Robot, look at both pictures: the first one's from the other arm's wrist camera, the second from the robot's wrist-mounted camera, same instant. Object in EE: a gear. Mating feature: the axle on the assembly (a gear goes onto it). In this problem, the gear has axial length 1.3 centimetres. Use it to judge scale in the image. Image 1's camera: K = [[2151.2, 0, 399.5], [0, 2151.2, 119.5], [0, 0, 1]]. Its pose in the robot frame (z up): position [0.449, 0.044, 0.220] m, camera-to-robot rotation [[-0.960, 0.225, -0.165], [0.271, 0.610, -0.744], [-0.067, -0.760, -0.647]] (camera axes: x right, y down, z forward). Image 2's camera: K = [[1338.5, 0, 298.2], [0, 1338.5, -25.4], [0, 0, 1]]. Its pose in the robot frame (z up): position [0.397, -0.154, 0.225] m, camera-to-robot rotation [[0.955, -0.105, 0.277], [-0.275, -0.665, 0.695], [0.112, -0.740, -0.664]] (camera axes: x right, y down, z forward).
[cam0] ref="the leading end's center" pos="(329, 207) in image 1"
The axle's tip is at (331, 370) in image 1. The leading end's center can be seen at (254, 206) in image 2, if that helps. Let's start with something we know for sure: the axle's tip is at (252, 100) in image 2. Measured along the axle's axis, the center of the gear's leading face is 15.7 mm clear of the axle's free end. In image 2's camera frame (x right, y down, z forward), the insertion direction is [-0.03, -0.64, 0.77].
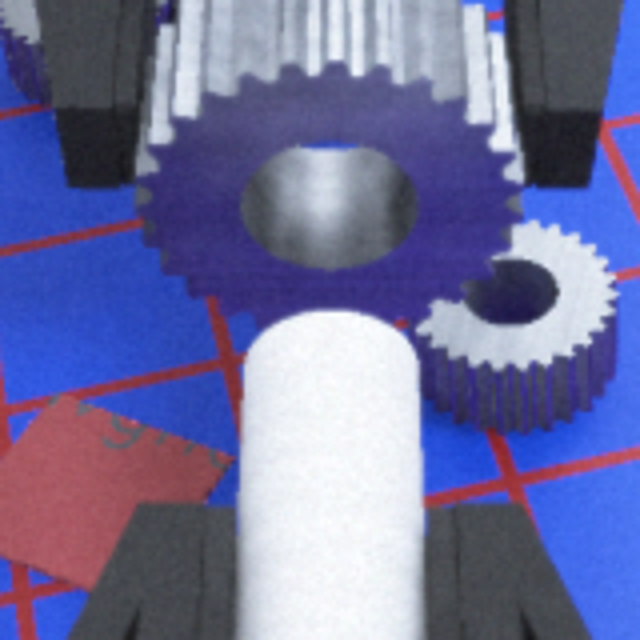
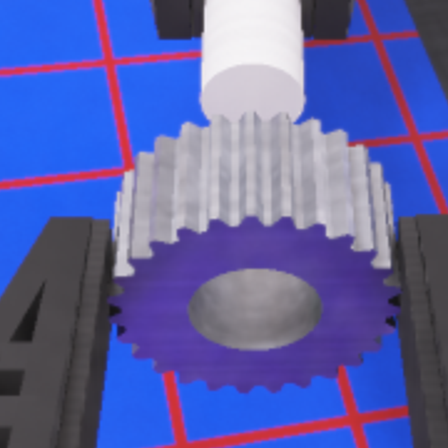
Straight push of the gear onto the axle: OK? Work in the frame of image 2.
Yes. It's lined up and straight, so push it straight on.

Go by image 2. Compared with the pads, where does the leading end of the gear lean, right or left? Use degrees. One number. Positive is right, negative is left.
0
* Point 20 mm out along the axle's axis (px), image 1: (332, 168)
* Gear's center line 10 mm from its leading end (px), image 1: (329, 116)
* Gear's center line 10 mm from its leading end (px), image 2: (255, 284)
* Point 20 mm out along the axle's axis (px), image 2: (252, 239)
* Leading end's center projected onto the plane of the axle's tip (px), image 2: (254, 99)
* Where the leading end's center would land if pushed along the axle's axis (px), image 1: (328, 369)
